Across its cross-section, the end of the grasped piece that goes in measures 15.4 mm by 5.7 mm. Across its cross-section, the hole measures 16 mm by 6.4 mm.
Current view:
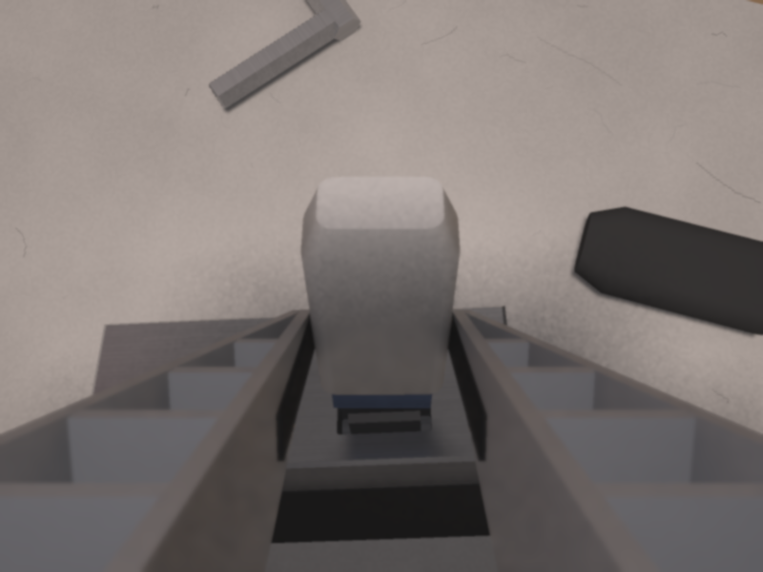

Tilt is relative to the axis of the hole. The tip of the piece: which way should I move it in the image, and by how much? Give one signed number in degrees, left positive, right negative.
-3°
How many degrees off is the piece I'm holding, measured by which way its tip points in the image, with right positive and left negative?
-3°
